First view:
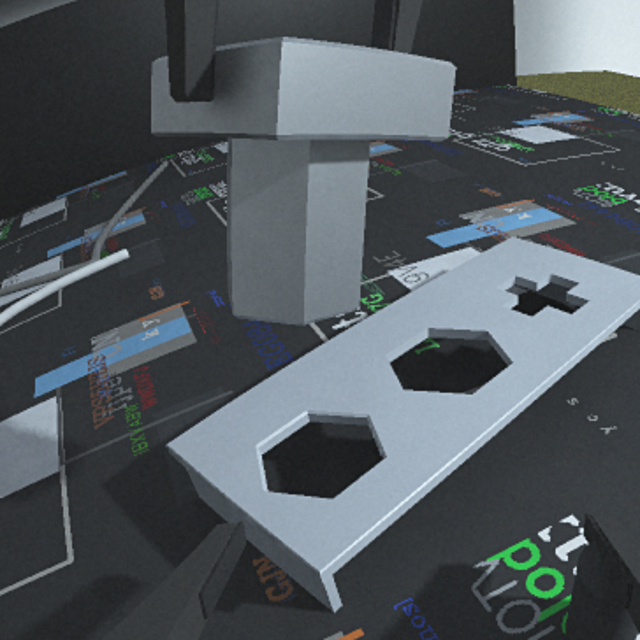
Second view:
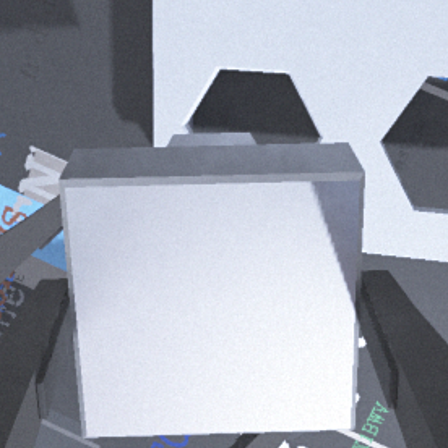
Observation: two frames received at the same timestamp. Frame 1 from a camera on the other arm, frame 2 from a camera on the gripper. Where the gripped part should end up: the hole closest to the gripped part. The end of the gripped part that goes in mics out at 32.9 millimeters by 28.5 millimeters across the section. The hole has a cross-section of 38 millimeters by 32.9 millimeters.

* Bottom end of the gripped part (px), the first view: (291, 304)
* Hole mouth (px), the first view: (318, 450)
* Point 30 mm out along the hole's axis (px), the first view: (296, 362)
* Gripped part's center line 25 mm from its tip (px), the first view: (293, 198)
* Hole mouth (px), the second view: (250, 131)
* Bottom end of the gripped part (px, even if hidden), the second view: (212, 193)
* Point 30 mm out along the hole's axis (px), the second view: (225, 163)
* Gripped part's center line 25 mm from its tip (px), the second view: (214, 236)
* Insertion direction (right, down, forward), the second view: [0.23, -0.33, 0.91]
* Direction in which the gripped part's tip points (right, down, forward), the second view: [-0.02, -0.35, 0.94]
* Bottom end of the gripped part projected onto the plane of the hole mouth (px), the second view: (254, 138)
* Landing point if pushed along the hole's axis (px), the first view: (325, 451)
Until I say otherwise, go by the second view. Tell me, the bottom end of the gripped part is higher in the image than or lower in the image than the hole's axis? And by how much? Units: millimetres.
1.9 mm lower
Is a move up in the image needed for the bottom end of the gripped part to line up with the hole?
Yes
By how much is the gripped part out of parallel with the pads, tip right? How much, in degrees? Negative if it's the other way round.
0
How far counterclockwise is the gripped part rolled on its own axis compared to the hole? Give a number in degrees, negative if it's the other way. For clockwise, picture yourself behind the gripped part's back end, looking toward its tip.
2
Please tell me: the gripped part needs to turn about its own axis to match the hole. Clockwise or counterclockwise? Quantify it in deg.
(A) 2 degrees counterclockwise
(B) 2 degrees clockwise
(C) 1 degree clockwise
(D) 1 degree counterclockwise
B
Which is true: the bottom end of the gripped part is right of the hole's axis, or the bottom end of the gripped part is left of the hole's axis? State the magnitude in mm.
1.1 mm right
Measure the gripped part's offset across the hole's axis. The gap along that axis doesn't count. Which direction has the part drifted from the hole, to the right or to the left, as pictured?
It has drifted to the right.
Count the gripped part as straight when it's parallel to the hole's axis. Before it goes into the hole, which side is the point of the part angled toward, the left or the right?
It's angled toward the left.
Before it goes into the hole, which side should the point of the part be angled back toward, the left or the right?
It should be angled back toward the right.
